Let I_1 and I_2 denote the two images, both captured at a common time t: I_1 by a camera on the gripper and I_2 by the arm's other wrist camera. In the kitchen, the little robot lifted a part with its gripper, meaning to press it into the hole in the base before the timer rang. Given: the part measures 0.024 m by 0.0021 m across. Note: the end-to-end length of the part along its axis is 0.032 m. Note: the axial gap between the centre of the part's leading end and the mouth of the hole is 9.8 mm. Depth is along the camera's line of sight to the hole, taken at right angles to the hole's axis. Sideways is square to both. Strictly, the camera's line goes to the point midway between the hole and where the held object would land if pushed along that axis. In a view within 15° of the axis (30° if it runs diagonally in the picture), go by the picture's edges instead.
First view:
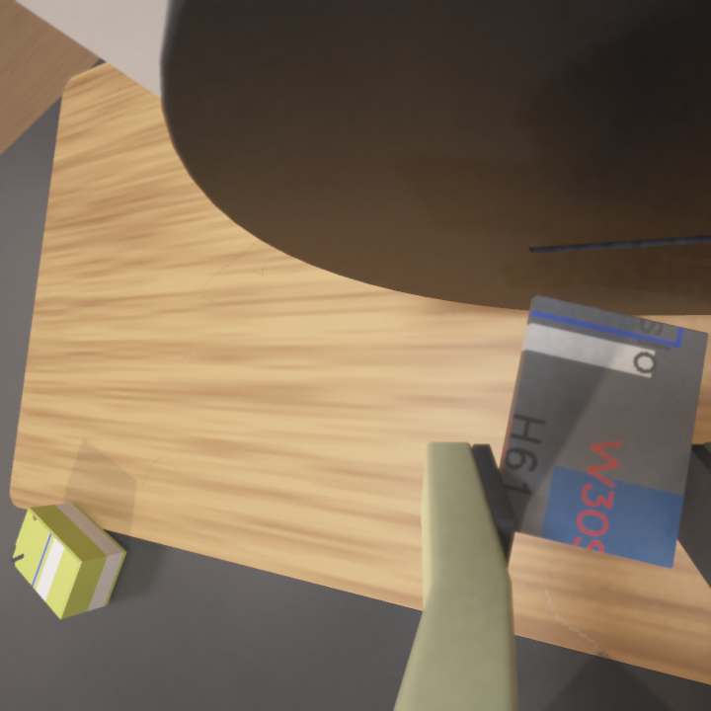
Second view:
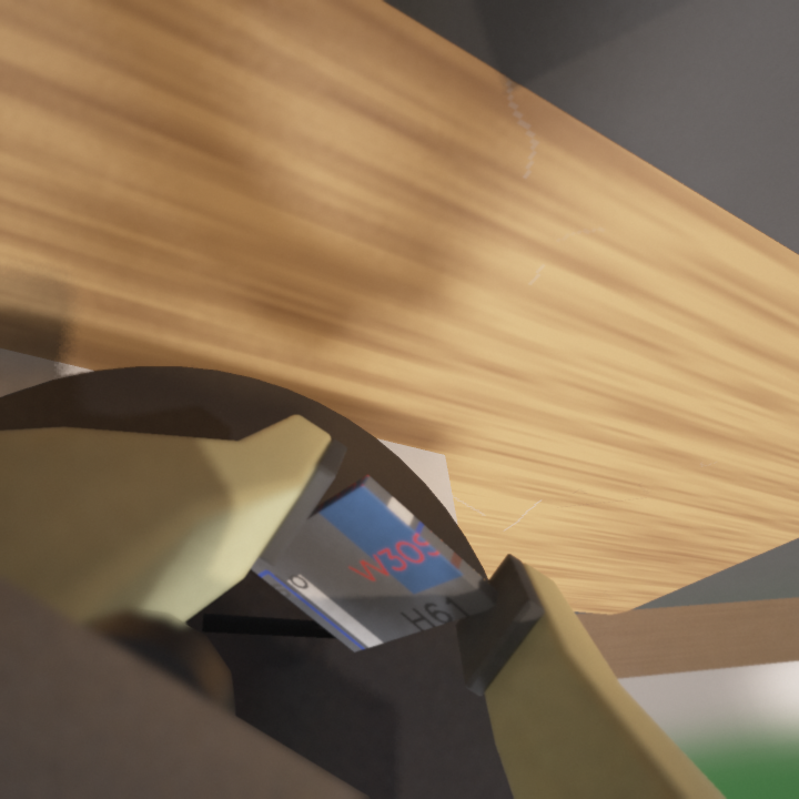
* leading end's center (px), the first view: (618, 314)
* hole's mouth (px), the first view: (621, 244)
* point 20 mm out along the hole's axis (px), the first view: (615, 387)
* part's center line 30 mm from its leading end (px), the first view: (581, 530)
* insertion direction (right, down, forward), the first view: [0.09, -0.99, 0.10]
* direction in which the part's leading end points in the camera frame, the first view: [0.22, -0.97, 0.12]
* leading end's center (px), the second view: (301, 602)
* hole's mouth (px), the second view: (276, 626)
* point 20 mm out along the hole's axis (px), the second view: (330, 585)
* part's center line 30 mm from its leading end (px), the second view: (424, 546)
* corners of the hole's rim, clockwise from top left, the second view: (203, 613), (341, 622), (342, 639), (201, 632)
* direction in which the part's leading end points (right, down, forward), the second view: [-0.62, 0.45, 0.64]
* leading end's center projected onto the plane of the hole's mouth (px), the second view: (276, 621)
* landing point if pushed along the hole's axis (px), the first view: (621, 246)
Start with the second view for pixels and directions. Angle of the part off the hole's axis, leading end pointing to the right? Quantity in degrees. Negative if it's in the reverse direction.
-7
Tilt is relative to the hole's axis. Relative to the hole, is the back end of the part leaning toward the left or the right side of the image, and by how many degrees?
Toward the right side, 7 degrees
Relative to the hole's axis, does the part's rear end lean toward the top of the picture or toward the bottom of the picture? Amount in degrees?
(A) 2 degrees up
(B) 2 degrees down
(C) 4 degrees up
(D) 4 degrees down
D
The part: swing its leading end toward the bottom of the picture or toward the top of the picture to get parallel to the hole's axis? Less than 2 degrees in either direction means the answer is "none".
down
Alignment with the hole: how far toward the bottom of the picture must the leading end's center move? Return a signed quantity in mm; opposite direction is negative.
0.9
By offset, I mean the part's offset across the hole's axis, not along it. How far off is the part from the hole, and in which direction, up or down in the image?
0.9 mm up
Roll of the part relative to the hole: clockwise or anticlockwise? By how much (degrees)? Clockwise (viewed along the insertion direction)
clockwise, 30 degrees
